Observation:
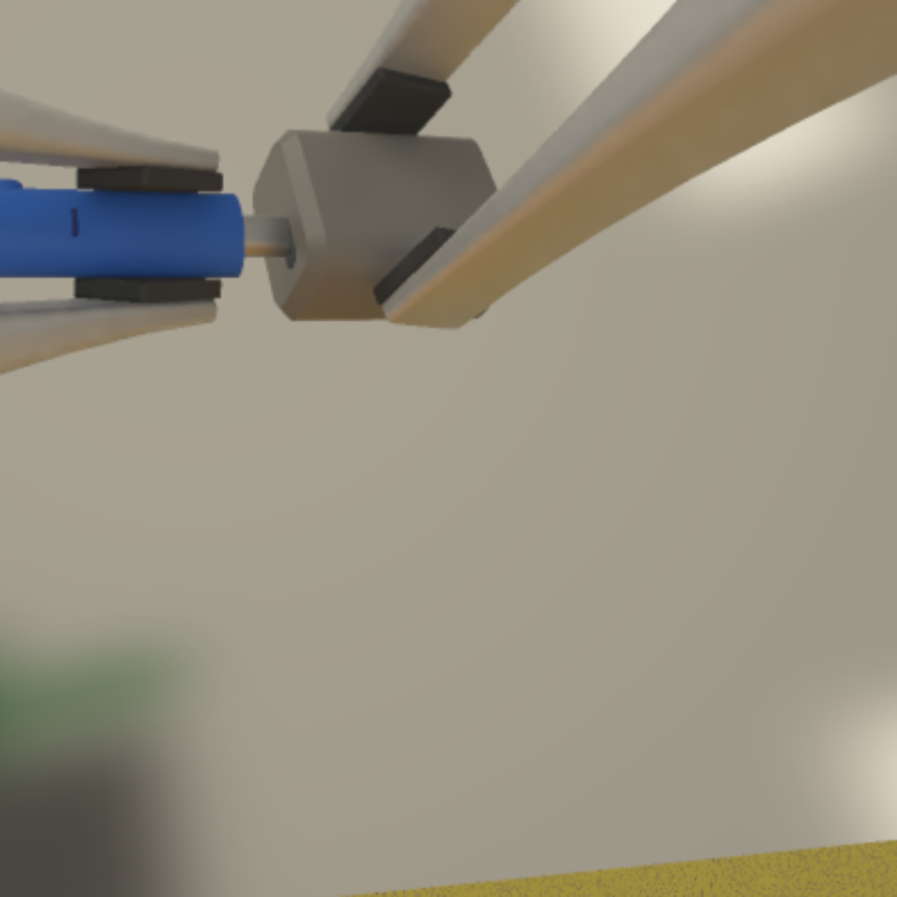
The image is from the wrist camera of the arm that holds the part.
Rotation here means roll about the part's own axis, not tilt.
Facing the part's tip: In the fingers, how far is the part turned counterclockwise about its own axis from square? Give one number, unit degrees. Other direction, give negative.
-19.7
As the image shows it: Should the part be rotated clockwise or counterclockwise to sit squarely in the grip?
clockwise
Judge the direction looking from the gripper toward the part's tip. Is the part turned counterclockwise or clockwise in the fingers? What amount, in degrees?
19.7 degrees counterclockwise
